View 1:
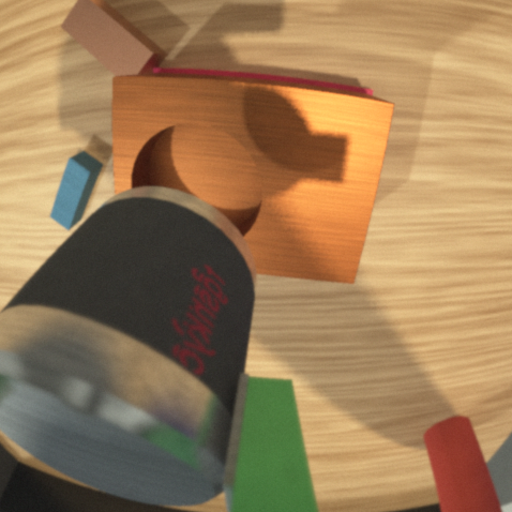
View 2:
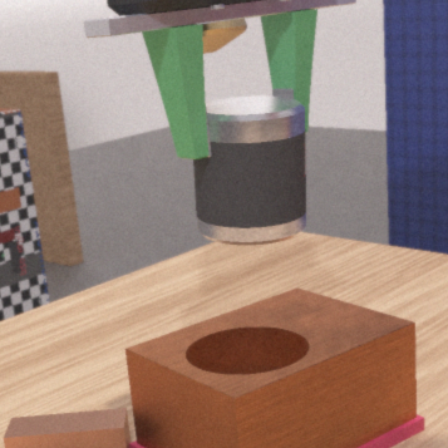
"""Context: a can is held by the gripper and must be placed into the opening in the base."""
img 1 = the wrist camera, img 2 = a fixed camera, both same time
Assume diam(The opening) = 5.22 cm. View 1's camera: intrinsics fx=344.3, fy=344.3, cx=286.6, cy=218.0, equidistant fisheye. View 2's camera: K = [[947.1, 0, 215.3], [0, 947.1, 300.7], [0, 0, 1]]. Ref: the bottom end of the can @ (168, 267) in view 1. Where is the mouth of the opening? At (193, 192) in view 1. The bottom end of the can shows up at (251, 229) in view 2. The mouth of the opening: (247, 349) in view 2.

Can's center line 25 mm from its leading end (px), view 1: (132, 341)
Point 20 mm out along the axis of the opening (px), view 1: (177, 213)
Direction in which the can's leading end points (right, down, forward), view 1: [0.02, -0.46, 0.89]
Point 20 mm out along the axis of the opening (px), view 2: (243, 304)
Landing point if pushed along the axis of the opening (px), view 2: (260, 344)
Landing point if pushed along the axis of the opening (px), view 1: (211, 194)

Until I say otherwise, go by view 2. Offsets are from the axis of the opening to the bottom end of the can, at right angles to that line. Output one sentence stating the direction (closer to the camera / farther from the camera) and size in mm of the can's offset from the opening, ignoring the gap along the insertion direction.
The can is 4.3 mm farther from the camera.

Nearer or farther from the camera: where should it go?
nearer

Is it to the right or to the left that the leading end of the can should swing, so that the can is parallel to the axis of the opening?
Right

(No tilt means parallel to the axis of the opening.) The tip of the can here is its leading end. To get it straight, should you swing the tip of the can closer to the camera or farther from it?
closer

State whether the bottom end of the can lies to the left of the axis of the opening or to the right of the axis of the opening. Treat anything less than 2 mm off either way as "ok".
Right
